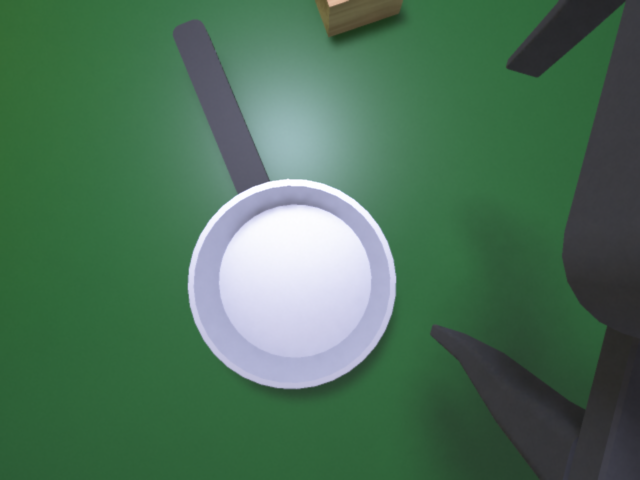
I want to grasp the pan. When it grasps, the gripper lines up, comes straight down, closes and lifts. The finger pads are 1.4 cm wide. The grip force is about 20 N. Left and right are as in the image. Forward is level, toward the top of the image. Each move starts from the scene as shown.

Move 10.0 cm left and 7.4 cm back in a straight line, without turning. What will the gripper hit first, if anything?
Nothing

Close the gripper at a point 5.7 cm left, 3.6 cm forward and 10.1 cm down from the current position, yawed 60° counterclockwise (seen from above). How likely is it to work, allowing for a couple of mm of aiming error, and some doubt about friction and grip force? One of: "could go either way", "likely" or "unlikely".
unlikely
